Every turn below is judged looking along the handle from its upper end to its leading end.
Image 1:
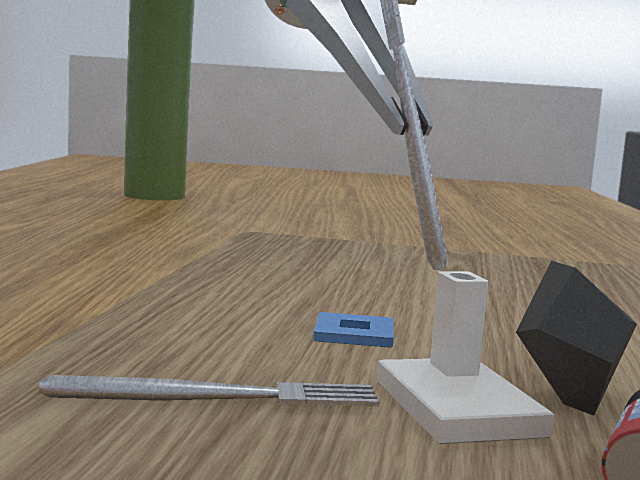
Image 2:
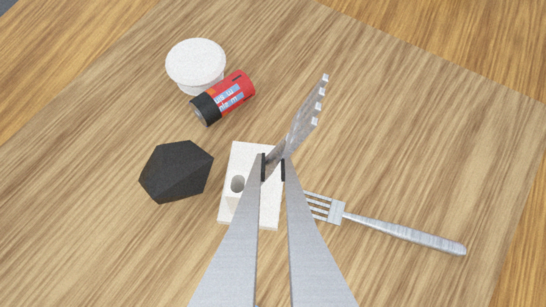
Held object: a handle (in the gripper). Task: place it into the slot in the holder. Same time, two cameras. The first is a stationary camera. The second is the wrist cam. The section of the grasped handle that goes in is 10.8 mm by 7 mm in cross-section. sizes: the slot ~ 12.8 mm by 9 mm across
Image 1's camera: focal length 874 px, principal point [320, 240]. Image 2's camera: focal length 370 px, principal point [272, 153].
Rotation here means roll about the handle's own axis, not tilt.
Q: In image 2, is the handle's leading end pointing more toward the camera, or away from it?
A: Away

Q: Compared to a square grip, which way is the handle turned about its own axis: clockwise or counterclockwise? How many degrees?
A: Clockwise, 15°
